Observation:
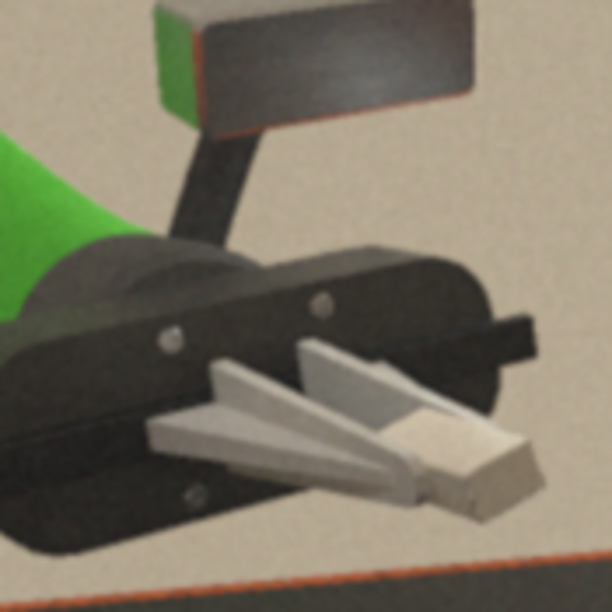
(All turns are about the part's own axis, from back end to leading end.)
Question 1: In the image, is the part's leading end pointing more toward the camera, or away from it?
Toward
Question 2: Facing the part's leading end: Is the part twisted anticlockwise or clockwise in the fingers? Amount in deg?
13 degrees anticlockwise
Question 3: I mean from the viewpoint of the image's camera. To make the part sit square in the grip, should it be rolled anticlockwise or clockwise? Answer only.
Clockwise
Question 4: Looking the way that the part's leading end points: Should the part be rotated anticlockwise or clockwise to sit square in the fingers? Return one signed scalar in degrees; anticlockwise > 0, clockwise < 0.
13
